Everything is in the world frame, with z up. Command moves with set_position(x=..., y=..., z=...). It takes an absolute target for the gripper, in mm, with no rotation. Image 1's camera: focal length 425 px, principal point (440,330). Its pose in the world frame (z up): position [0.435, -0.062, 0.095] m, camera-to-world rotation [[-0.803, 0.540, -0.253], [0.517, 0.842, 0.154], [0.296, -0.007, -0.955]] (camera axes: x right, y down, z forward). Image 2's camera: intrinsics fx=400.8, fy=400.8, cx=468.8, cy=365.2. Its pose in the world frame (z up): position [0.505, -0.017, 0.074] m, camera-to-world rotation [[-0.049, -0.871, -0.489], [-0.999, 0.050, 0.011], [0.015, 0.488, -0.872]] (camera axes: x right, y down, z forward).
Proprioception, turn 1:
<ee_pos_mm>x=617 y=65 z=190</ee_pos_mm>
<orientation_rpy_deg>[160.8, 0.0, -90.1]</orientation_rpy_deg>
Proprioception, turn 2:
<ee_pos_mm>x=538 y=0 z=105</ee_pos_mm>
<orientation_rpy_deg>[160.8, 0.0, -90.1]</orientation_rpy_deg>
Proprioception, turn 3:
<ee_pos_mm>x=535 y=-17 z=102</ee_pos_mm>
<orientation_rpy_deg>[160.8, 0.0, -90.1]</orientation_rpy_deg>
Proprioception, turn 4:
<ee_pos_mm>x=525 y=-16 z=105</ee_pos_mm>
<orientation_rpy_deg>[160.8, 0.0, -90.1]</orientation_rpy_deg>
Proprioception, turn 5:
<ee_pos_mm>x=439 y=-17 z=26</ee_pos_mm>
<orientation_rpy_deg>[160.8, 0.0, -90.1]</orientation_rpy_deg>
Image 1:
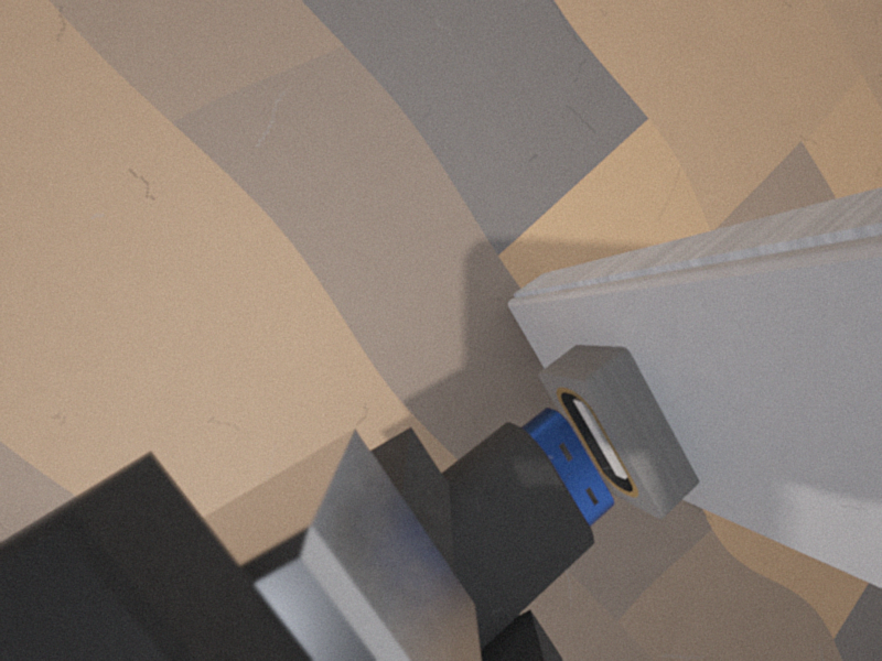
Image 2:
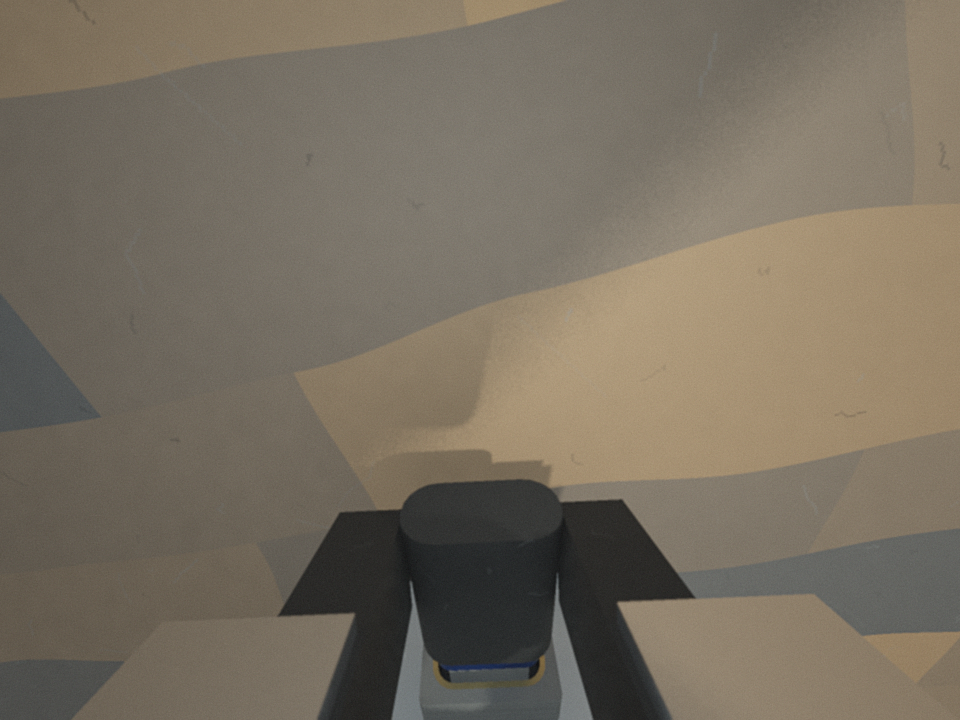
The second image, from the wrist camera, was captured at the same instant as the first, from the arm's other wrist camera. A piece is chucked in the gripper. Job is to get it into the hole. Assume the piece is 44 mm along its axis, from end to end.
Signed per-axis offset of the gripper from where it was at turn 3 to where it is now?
x=-96 y=0 z=-76

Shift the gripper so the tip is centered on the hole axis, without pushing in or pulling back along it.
set_position(x=439, y=-17, z=26)
